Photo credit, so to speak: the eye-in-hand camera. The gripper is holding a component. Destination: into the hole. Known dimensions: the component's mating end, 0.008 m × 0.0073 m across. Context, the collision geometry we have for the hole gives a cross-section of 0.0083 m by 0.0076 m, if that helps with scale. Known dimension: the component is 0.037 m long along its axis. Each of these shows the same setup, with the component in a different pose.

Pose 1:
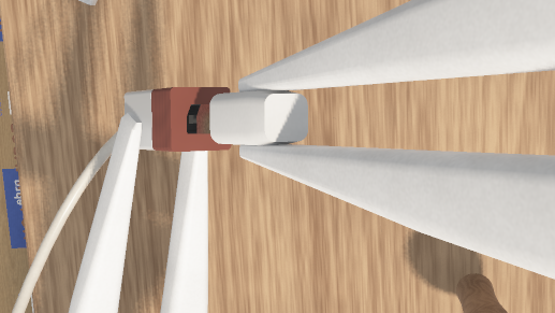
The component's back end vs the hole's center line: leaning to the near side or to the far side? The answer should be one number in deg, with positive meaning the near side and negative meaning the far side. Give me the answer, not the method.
0
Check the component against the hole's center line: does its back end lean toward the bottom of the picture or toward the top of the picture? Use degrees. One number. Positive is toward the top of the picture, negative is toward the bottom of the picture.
0
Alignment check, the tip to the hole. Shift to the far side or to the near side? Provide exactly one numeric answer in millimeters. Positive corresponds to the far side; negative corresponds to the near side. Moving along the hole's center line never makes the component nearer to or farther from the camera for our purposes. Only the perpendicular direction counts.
0.0
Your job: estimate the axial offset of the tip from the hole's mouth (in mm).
5.4 mm

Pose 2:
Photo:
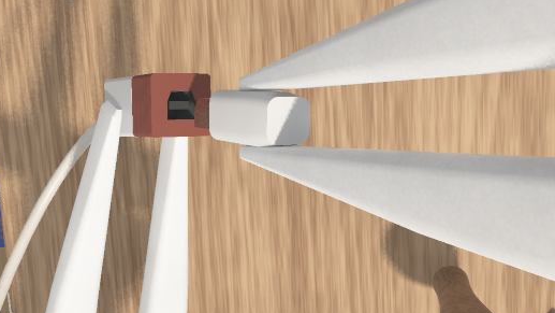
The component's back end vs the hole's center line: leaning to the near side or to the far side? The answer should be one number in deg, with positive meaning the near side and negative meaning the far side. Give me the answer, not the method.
0
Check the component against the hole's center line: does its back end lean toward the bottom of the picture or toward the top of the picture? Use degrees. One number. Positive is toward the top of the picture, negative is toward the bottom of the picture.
-4
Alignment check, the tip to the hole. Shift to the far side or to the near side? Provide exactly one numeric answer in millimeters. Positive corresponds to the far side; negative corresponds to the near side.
-3.1
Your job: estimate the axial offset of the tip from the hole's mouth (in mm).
8.9 mm

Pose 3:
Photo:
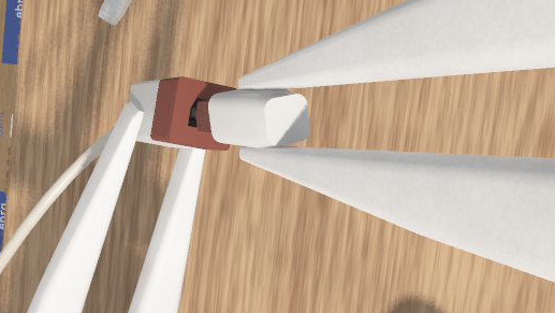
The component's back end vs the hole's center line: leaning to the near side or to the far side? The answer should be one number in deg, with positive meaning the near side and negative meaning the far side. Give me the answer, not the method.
-1
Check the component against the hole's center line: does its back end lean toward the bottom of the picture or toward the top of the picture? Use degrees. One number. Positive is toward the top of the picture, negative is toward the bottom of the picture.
-3
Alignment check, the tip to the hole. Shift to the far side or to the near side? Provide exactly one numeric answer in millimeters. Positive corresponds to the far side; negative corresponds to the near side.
-0.1
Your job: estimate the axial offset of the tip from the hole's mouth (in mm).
2.6 mm
